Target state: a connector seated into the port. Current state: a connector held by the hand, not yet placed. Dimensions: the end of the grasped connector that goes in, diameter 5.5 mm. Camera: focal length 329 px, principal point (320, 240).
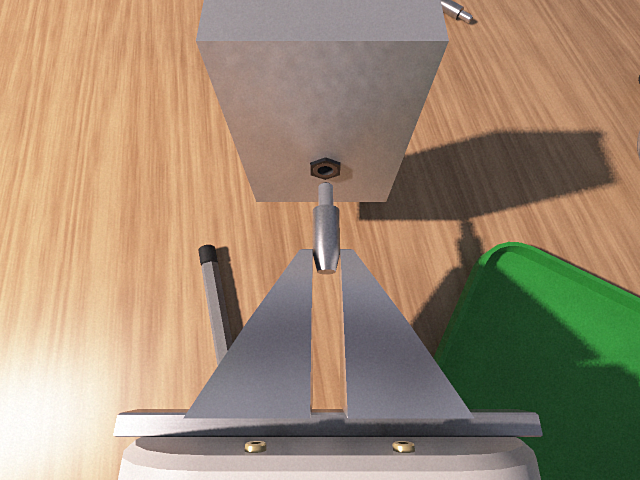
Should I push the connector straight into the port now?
Yes. It's lined up and straight, so guide it straight in.
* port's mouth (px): (325, 170)
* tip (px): (325, 184)
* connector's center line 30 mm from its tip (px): (326, 259)
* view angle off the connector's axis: 59°
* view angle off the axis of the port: 56°
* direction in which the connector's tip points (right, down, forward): [0.00, -0.93, 0.37]
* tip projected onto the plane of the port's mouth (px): (325, 170)
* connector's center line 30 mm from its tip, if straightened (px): (326, 259)
